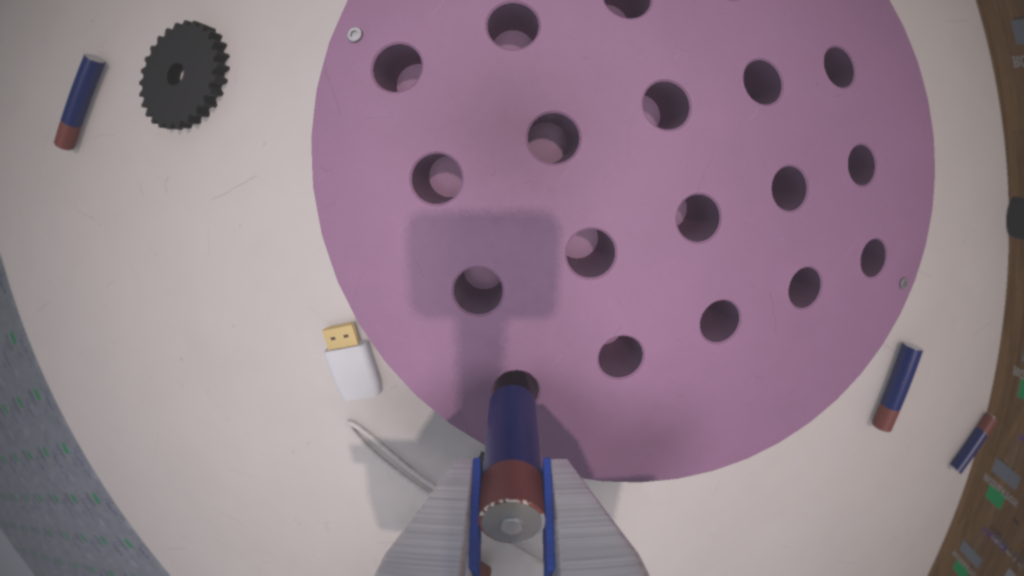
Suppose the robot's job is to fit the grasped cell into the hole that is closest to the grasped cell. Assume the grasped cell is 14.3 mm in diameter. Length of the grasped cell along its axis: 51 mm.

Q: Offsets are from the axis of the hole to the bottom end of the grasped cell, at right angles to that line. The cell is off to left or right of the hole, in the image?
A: Left
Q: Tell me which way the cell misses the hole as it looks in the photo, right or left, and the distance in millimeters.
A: Left, 1 millimeter
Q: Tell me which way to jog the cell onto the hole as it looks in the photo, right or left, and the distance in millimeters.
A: Right, 1 millimeter
